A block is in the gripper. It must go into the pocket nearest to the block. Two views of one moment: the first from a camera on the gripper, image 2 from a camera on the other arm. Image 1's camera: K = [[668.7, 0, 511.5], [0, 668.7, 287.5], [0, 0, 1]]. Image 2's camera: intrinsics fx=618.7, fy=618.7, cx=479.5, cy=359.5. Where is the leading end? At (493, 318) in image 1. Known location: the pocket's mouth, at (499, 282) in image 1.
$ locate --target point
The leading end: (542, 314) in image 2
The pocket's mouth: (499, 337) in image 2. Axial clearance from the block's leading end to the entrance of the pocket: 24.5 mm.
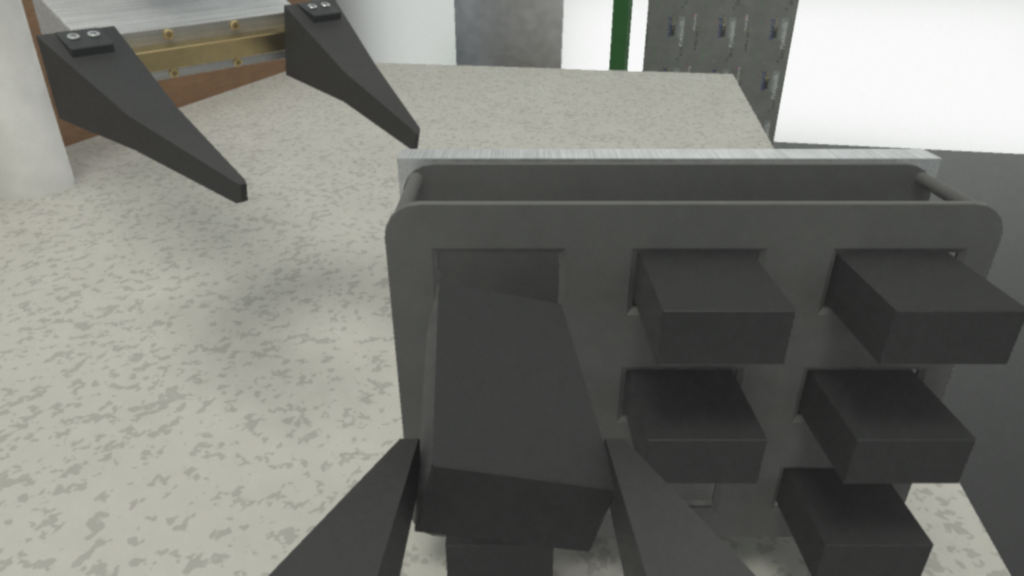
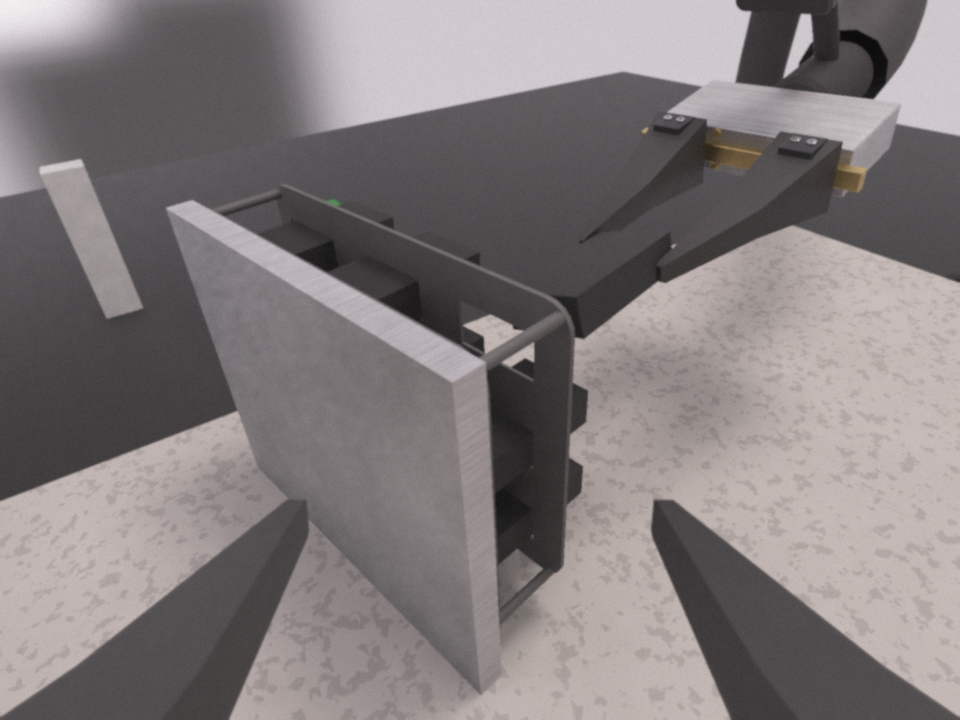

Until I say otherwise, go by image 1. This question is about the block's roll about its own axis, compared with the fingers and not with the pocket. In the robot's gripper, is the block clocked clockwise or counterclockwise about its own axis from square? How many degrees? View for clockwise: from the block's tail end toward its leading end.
14° clockwise
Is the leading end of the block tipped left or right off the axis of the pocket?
Left
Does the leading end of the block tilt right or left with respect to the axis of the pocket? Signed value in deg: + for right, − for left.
-5
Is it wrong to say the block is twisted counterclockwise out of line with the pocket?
Yes
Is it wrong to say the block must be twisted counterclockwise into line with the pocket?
No
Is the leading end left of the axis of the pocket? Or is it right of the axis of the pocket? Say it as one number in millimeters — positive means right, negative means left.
-1
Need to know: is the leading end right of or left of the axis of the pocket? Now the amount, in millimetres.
1 mm left
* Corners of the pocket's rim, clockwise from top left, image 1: (437, 253), (560, 253), (558, 310), (440, 310)
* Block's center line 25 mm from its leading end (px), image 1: (498, 363)
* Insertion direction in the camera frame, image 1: [0.00, -0.46, 0.89]
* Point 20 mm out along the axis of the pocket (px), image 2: (532, 317)
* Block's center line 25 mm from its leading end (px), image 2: (575, 291)
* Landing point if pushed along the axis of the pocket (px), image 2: (501, 338)
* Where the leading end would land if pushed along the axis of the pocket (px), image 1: (495, 282)
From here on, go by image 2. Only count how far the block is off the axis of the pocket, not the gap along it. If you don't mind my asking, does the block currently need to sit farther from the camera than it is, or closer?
farther
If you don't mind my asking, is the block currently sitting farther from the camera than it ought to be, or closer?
closer
